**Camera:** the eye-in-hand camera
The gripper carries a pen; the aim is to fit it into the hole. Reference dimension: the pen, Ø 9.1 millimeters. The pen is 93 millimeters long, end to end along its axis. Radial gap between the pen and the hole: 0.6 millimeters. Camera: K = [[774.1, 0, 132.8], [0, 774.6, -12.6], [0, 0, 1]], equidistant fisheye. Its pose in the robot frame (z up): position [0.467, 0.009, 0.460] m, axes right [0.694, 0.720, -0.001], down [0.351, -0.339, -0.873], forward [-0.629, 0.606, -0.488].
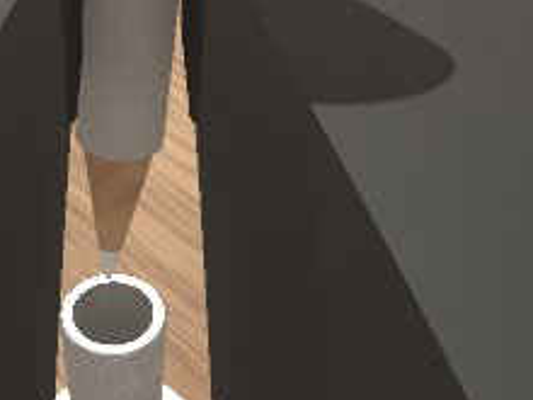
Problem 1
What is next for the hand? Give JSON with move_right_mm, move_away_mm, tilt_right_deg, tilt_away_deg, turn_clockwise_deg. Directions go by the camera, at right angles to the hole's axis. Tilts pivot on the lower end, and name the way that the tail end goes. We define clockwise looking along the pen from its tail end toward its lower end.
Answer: {"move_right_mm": 0.4, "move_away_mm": 1.3, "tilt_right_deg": -5, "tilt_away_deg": -10, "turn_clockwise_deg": 0}
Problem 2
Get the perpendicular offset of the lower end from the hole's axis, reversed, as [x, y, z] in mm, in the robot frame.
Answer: [-0.7, 1.2, 0.0]
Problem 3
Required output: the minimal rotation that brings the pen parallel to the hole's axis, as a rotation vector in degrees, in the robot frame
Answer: [11, 4, 0]
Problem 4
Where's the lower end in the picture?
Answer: (107, 276)
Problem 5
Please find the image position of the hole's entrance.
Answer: (112, 312)
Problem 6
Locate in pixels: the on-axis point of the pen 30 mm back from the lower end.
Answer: (128, 36)
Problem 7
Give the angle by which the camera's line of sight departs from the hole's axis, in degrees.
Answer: 37°
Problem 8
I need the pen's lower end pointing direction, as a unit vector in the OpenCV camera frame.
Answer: [-0.08, 0.94, 0.32]
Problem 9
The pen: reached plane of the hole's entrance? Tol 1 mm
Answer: No
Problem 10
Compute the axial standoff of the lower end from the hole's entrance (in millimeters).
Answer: 9 mm
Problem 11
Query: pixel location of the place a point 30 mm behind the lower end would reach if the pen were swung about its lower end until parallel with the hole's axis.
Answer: (101, 63)
